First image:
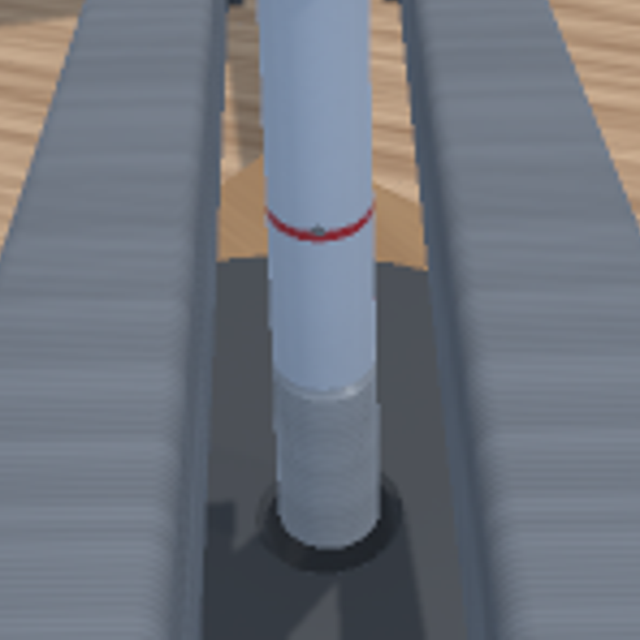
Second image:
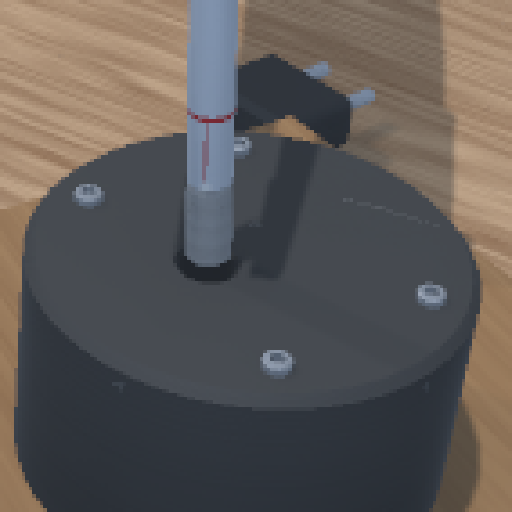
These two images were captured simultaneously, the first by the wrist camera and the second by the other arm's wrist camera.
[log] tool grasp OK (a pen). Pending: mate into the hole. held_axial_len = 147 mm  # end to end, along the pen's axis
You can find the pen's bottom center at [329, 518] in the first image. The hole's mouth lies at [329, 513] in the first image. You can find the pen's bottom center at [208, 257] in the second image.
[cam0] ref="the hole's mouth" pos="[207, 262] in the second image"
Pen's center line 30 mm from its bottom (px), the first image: [318, 166]
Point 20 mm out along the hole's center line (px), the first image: [299, 286]
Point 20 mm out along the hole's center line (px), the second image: [220, 155]
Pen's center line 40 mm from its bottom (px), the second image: [213, 32]
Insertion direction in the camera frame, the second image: [-0.12, 0.86, 0.50]
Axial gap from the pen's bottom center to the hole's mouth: 0.4 mm
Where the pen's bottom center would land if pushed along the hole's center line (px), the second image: [208, 259]
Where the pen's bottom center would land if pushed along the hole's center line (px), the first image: [330, 522]

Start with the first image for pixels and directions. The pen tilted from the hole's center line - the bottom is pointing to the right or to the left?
Left

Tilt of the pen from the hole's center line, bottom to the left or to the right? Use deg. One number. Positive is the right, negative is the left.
-4.5

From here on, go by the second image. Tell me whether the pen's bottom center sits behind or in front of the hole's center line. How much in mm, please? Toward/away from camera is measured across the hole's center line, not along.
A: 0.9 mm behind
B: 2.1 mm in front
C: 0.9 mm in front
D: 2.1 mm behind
A

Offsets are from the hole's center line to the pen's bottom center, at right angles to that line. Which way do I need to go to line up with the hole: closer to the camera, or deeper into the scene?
Closer to the camera.
